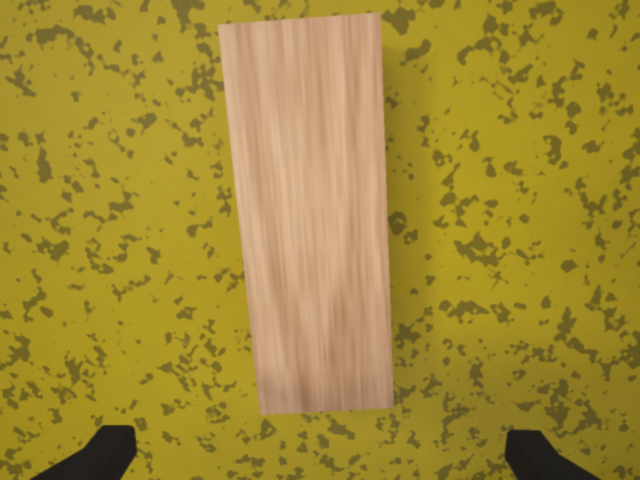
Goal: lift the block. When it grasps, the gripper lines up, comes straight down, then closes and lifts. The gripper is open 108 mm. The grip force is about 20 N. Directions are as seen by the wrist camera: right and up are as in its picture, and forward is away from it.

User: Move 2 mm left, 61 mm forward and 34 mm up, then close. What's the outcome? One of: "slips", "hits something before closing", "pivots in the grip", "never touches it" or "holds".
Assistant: holds
